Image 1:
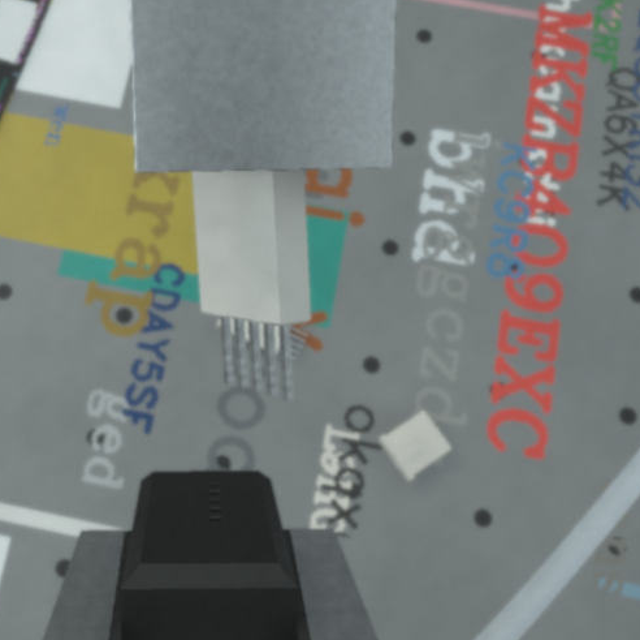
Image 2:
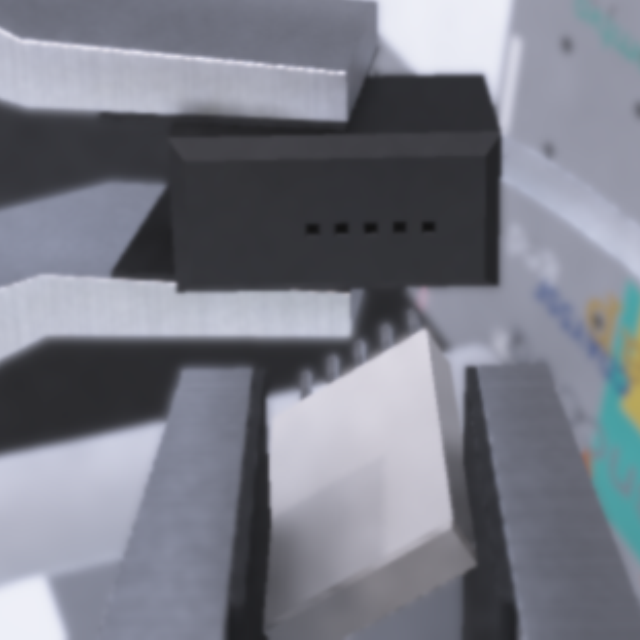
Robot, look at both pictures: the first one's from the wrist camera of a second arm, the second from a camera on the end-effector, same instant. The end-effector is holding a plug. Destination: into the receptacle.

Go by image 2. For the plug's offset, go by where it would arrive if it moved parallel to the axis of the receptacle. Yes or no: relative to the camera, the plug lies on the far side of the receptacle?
Yes

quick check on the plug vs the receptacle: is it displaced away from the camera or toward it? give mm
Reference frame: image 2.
away from the camera, 4 mm

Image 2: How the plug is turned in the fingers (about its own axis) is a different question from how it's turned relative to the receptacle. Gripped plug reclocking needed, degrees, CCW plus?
-31.8°

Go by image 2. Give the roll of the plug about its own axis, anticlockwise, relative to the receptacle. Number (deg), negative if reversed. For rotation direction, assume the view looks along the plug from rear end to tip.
31.8

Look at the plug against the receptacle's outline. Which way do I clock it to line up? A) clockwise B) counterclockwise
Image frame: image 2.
A

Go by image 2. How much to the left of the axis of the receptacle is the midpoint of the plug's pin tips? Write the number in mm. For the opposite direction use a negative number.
1

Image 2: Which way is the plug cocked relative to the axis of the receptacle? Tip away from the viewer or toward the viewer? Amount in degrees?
Away, 3.1 degrees

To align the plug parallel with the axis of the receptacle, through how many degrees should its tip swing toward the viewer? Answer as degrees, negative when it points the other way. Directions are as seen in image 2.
3.1
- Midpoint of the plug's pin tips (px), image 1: (257, 390)
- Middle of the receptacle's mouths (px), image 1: (214, 500)
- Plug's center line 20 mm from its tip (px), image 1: (245, 189)
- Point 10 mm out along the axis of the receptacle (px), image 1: (213, 406)
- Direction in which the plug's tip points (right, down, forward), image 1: [0.07, 0.99, 0.16]
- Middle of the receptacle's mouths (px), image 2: (371, 229)
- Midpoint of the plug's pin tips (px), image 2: (359, 343)
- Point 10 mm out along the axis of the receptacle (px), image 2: (374, 283)
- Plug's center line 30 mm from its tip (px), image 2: (369, 572)
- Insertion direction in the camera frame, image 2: [-0.01, -0.31, 0.95]
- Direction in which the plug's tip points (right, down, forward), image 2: [0.00, -0.26, 0.97]
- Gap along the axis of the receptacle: 12 mm
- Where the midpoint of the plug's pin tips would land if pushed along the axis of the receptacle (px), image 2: (356, 273)
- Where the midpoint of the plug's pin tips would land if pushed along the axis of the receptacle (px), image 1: (257, 504)
